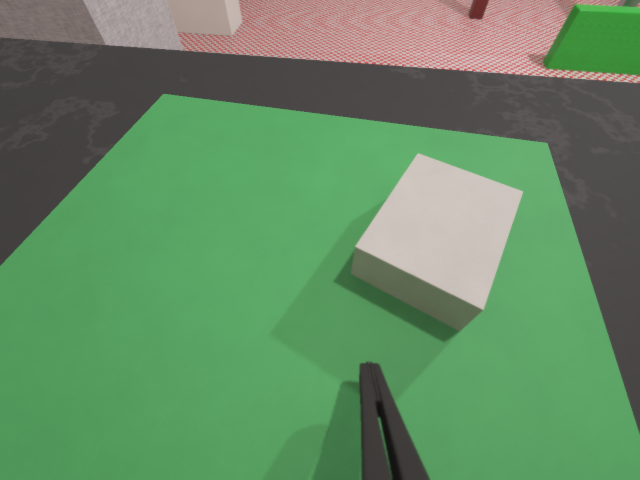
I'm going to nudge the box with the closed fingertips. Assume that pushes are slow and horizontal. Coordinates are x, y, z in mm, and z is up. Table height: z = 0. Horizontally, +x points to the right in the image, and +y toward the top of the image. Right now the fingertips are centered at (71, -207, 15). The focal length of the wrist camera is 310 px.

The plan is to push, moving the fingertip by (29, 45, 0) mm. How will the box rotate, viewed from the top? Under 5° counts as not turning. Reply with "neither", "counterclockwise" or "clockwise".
neither
